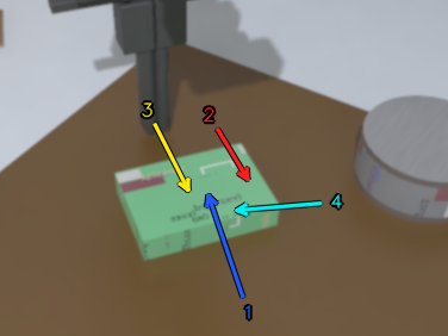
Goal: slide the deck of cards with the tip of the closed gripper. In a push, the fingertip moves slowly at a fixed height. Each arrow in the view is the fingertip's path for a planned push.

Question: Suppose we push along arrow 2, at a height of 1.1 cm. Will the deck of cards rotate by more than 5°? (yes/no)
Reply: yes
